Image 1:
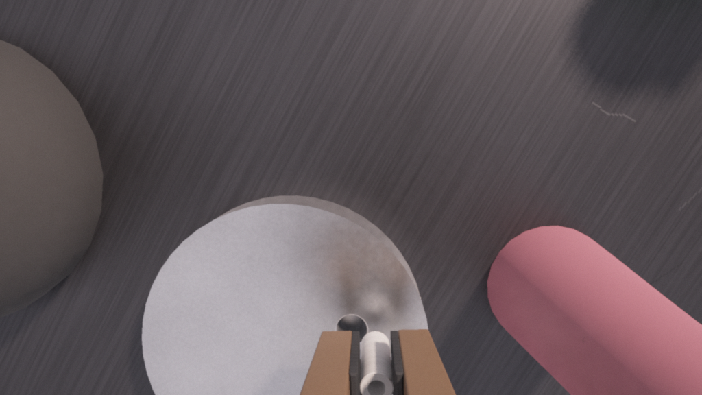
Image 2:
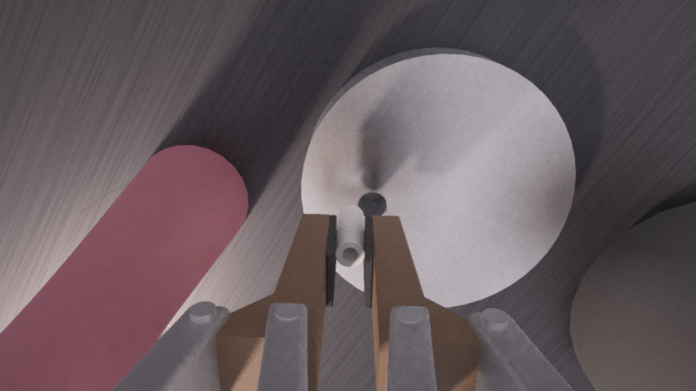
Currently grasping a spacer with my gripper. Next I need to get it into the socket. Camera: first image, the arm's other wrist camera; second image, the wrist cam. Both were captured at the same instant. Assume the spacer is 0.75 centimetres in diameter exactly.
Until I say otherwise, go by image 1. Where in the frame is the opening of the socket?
(351, 330)
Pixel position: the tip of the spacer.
(375, 344)
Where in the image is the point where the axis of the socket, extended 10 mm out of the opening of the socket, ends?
(350, 345)
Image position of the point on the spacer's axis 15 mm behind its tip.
(376, 371)
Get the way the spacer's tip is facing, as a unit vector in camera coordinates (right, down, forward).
[0.03, -0.14, 0.99]
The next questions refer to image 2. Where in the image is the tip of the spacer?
(350, 216)
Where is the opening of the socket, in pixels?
(372, 206)
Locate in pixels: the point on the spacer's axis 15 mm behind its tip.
(350, 240)
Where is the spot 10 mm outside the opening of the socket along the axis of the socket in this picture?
(373, 219)
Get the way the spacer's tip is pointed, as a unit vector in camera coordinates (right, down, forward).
[0.01, -0.38, 0.93]
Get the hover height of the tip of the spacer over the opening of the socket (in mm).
9.1
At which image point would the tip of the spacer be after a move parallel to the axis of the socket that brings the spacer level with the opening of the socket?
(351, 204)
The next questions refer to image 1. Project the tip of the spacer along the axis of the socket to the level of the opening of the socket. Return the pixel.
(374, 331)
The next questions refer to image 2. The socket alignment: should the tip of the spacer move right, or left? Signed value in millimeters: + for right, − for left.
6.6
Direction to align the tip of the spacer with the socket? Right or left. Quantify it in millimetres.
6.6 mm right
